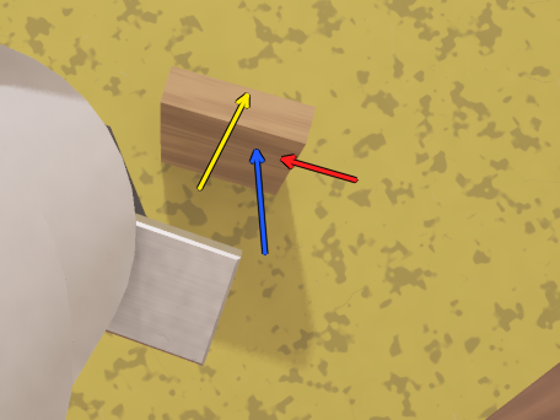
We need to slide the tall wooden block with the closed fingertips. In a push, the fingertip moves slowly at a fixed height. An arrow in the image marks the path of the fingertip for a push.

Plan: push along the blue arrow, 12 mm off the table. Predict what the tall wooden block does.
It slides, and turns counterclockwise by about 35° (seen from above).
